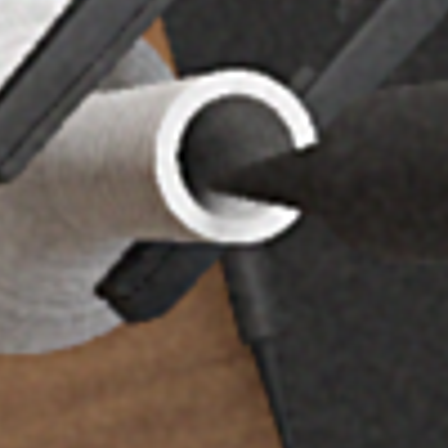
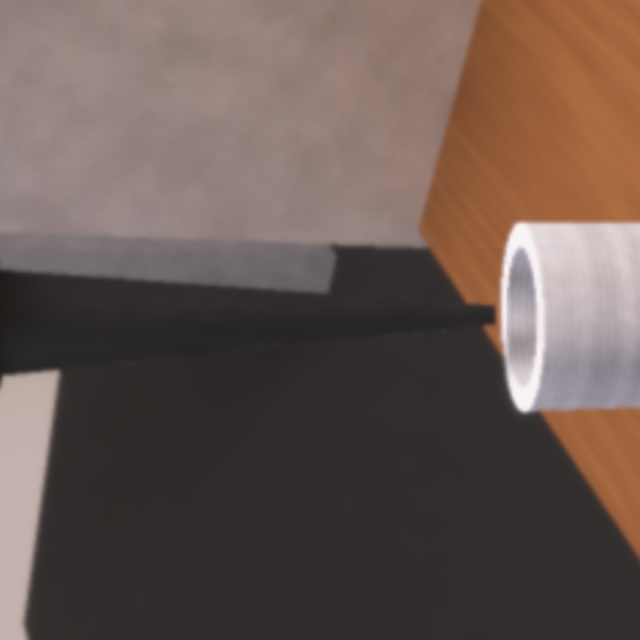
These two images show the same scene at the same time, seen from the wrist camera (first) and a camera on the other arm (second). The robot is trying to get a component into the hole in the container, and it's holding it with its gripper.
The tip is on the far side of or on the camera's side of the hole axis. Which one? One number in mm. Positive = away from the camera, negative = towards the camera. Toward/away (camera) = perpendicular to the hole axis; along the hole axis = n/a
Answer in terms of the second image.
3
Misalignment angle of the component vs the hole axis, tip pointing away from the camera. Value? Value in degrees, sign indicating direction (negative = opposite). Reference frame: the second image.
0.1
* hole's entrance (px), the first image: (237, 157)
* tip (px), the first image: (215, 183)
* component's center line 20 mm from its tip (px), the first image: (310, 179)
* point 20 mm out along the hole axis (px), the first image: (333, 150)
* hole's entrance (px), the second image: (521, 317)
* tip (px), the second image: (494, 315)
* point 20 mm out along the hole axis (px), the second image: (229, 322)
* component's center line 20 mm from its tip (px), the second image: (208, 319)
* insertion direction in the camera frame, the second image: [0.97, -0.03, 0.26]
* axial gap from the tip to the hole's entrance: 1 mm
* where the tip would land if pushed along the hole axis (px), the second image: (512, 314)
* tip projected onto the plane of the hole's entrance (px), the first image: (209, 183)
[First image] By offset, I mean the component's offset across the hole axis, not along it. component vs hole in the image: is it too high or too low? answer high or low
low
